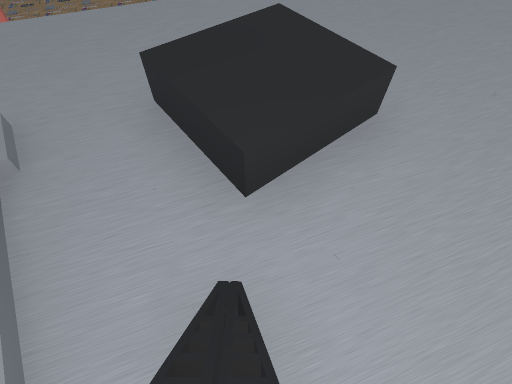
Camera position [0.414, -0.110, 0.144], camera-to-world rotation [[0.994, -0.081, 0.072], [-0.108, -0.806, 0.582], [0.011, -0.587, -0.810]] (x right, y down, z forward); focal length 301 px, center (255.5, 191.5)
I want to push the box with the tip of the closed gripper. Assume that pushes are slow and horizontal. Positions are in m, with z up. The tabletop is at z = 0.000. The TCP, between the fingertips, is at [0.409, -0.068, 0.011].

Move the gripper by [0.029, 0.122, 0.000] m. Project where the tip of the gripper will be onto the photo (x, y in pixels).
[262, 111]

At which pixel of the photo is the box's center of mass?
[265, 84]

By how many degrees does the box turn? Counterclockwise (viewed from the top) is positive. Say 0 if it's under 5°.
0

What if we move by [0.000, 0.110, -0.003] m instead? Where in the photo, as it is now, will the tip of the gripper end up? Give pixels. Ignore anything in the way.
[220, 128]

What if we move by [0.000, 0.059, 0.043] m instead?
[216, 128]

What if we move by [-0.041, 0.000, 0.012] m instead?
[124, 295]

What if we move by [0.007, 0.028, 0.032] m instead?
[238, 200]

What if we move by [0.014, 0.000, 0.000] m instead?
[262, 290]

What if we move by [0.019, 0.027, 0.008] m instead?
[264, 228]
